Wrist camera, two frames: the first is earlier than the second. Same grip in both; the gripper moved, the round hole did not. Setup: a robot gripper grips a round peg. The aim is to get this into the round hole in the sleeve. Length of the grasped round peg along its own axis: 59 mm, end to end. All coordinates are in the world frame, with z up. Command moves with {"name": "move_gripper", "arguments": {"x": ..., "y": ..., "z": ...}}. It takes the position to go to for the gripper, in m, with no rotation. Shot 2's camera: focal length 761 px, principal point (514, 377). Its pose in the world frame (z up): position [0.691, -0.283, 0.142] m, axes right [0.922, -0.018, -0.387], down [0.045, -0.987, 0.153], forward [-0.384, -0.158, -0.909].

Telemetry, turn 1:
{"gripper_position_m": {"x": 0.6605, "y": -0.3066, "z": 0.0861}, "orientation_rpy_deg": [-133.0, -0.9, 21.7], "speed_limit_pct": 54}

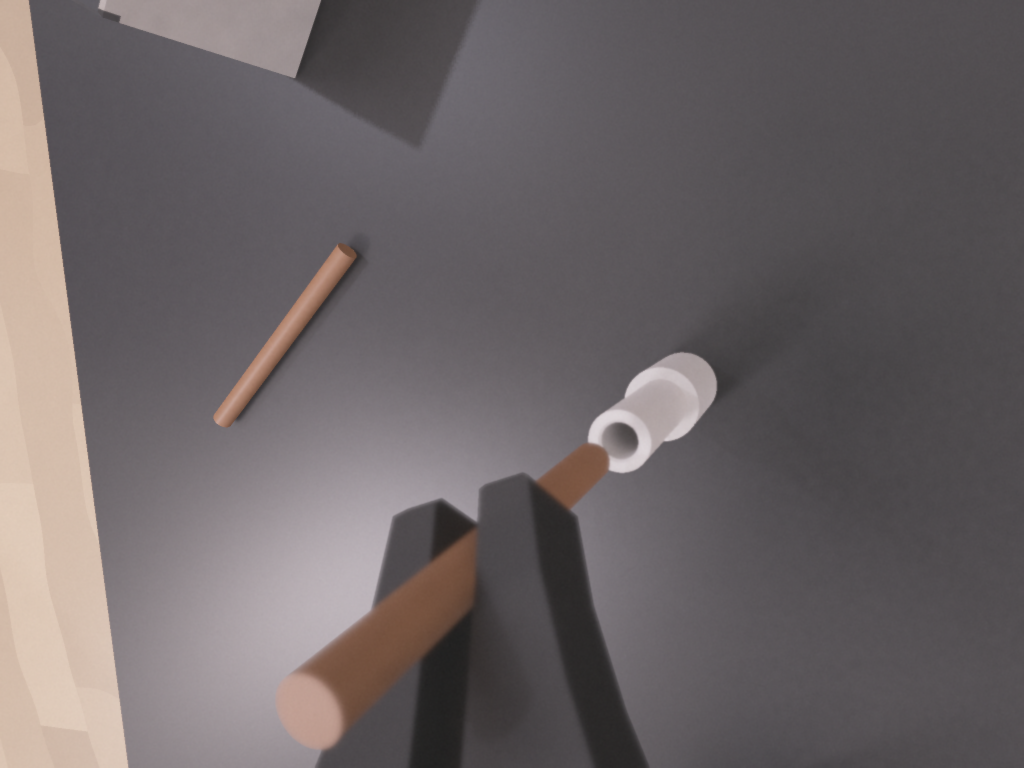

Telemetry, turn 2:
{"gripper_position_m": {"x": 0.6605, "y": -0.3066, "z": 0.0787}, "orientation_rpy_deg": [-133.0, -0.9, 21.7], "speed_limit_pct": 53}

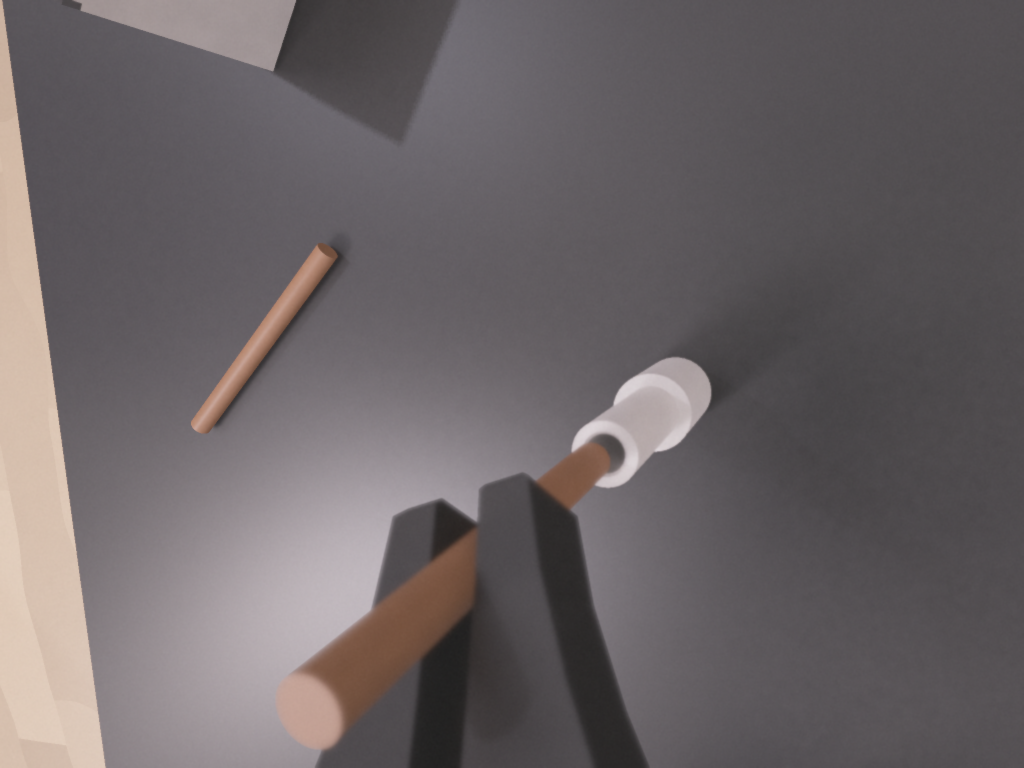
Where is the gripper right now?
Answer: {"x": 0.6605, "y": -0.3066, "z": 0.0787}
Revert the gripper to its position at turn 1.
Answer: {"name": "move_gripper", "arguments": {"x": 0.6605, "y": -0.3066, "z": 0.0861}}
